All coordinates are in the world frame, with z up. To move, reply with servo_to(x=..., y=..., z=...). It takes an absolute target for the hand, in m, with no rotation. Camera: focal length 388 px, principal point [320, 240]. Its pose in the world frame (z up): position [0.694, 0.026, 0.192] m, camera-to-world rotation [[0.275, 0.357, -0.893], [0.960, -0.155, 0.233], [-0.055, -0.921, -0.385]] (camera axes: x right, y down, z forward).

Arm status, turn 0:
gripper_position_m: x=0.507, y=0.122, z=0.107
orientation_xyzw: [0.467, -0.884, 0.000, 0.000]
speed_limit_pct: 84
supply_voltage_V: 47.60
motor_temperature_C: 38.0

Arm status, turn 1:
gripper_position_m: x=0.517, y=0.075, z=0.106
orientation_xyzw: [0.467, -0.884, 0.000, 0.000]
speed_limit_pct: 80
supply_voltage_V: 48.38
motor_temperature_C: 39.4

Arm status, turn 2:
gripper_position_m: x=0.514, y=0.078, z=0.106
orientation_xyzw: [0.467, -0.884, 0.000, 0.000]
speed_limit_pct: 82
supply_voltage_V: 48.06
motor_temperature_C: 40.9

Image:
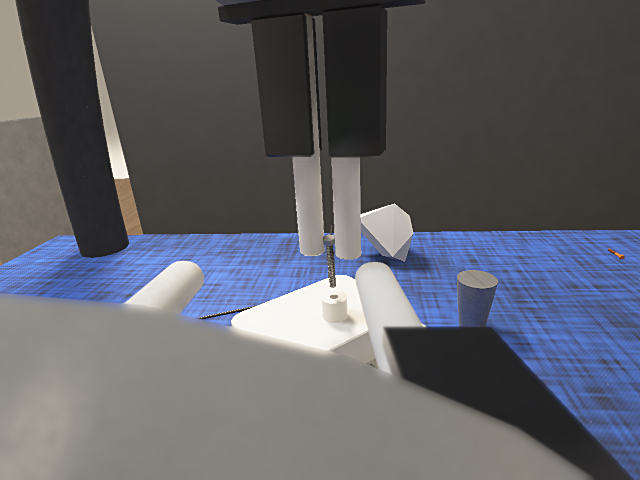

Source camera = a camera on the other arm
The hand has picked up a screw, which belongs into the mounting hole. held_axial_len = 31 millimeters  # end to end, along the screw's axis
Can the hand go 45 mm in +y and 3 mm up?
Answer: servo_to(x=0.514, y=0.123, z=0.109)
